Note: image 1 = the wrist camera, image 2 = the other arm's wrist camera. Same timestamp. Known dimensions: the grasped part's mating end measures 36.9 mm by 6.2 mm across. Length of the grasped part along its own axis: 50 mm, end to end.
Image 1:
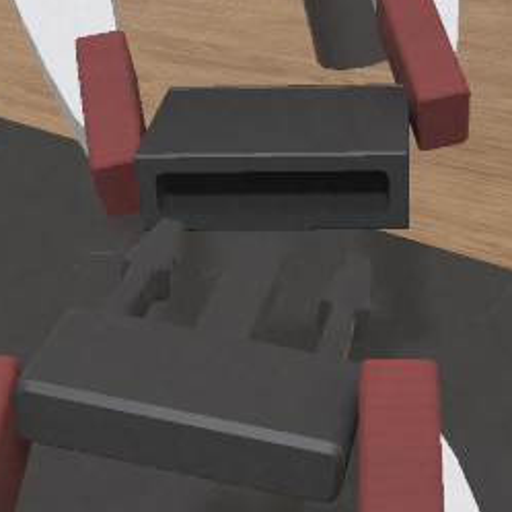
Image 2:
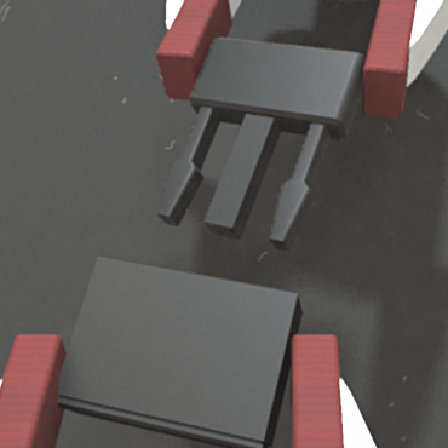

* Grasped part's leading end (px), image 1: (264, 255)
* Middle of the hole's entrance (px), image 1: (272, 193)
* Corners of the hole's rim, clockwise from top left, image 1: (153, 172), (388, 170), (389, 213), (158, 215)
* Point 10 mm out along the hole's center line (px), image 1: (265, 220)
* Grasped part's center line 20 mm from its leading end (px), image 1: (233, 320)
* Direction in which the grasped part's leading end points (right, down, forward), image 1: [0.14, -0.45, 0.88]
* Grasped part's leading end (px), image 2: (221, 232)
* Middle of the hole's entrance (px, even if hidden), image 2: (202, 282)
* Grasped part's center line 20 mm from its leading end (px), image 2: (250, 157)
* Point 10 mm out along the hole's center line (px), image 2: (213, 241)
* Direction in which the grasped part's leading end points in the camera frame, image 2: [-0.32, 0.91, -0.24]
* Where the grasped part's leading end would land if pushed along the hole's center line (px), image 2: (206, 288)
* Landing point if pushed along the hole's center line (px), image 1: (273, 216)
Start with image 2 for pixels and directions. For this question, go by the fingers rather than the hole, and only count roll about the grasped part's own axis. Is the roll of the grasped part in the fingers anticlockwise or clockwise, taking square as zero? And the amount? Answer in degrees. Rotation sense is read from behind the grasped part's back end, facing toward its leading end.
8° clockwise
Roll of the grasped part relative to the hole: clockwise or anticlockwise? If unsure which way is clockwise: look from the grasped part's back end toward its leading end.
Clockwise
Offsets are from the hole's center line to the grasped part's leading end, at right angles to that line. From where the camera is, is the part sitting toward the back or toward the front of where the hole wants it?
back
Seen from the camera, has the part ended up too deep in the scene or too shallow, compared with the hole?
Too deep
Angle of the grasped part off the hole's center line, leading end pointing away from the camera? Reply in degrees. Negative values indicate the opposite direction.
2
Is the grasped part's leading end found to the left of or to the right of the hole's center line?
Right
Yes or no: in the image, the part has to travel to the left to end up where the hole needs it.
Yes
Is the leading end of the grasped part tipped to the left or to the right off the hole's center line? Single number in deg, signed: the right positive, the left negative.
-6
